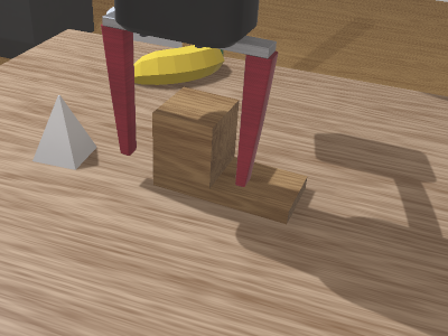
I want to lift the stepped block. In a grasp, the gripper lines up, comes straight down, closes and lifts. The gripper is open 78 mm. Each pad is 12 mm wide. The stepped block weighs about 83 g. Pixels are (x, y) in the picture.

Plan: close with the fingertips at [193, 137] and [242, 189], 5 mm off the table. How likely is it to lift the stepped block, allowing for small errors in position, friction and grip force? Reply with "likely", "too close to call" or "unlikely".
unlikely
